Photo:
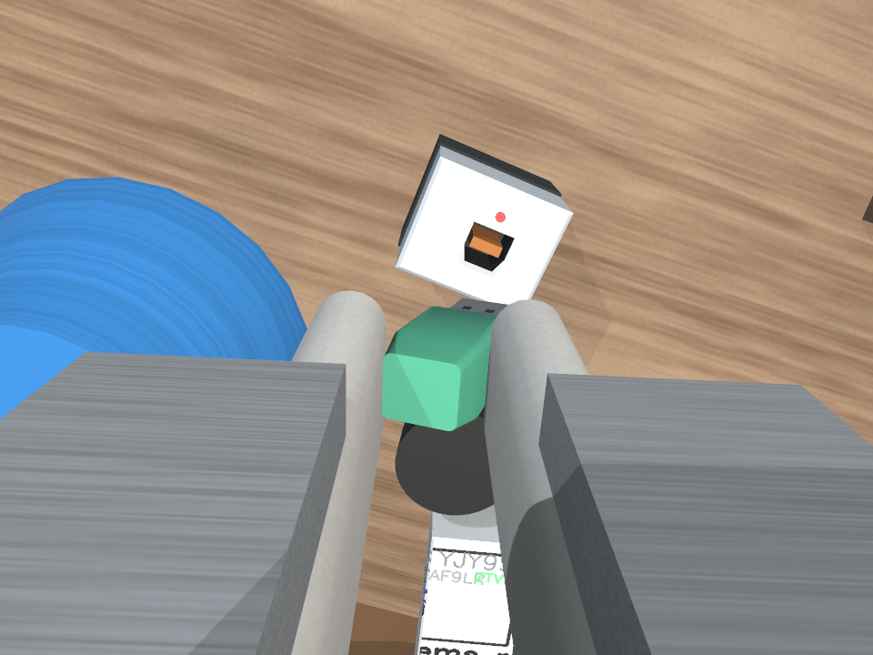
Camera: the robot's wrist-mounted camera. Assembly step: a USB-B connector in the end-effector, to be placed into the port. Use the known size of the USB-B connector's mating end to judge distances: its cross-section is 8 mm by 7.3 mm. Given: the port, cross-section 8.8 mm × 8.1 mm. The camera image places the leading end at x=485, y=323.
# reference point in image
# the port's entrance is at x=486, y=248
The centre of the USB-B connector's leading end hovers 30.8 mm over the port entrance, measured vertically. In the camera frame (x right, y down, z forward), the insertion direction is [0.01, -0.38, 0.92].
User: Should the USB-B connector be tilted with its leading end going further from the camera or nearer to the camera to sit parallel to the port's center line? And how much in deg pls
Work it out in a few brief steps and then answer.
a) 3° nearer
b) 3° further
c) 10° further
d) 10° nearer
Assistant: Leading end at x=485, y=323
30 mm back along its center line: x=423, y=388
If it were straight, that would be at x=500, y=420
The difference has a component of 38.5 px nearer to the camera
At about 7.62 px/mm, that's 38.5 / 7.62 = 5.1 mm
Its back end leans asin(5.1 / 30) = 10° that way, so its leading end points further from the camera
=> d
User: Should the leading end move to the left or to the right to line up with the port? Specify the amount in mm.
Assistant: 2.6 mm right
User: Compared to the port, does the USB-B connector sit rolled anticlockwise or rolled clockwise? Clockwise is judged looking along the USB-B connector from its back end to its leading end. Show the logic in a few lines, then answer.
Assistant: Across its leading end, its midline runs from x=461, y=319 to x=510, y=327
Matched to the port, that would run from x=463, y=311 to x=507, y=335
So it's rolled about 20° anticlockwise
=> Anticlockwise
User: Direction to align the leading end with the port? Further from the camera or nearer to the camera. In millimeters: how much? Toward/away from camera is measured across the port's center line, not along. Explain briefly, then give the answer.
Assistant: Leading end at x=485, y=323, port at x=486, y=248
Gap along the axis ≈ 30.8 mm
Pushed straight in, it lands at x=476, y=266
Its miss has a component of 16.1 px further from the camera
Scale that way ≈ 4.79 px/mm
Offset = 16.1 / 4.79 = 3.4 mm
=> 3.4 mm nearer
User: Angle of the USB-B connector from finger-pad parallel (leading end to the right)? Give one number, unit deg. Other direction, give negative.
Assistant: 18
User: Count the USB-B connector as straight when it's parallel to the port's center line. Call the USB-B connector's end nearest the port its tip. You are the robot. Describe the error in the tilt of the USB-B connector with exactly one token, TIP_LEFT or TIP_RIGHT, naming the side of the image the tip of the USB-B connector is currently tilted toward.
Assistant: TIP_RIGHT
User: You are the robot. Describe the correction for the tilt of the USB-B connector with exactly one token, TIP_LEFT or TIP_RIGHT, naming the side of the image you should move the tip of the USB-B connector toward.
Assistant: TIP_LEFT
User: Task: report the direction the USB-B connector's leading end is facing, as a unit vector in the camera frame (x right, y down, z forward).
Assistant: [0.31, -0.26, 0.92]
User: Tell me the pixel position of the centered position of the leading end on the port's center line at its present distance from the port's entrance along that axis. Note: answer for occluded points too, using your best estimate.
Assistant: x=497, y=300
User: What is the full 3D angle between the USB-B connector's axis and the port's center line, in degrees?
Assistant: 19
